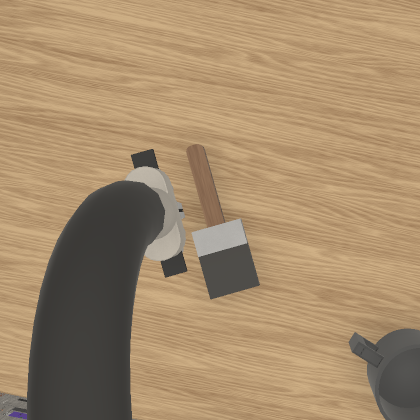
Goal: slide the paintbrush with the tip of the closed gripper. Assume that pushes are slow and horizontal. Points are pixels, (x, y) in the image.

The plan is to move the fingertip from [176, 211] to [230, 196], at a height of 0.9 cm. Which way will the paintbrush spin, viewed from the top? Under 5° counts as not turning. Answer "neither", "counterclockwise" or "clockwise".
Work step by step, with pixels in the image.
In the image, it goes mostly right.
The center of mass is at [218, 232].
The push's line passes above the center of mass.
Pushing right, above the center of mass, turns it clockwise.
Answer: clockwise
